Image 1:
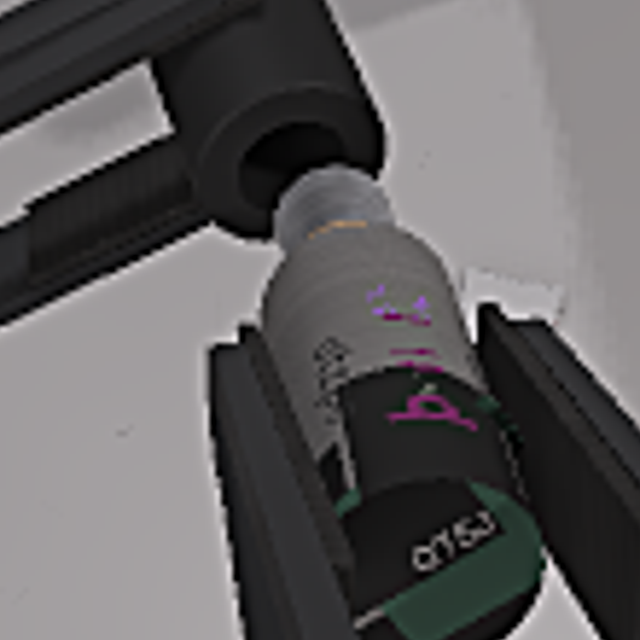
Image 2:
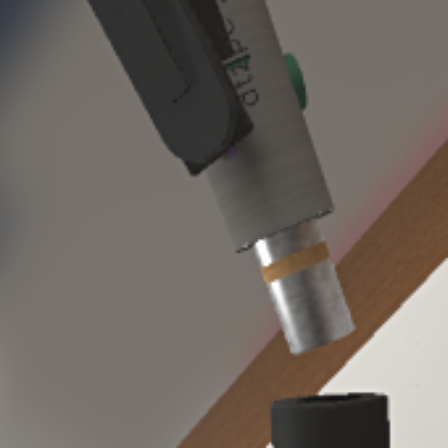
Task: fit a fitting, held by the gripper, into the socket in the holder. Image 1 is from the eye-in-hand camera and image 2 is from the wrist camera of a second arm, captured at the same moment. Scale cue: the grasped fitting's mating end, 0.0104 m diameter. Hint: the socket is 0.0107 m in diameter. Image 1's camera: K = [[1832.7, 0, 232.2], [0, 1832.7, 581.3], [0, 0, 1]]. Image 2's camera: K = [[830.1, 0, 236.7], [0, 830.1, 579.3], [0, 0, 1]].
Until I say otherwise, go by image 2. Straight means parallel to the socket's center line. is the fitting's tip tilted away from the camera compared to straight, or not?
yes
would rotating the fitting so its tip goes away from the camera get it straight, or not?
no
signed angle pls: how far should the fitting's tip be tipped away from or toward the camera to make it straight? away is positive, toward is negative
-4°
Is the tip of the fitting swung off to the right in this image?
Yes.
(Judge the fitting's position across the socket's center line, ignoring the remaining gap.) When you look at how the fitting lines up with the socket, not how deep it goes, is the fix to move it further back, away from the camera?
No
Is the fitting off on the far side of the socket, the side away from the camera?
Yes
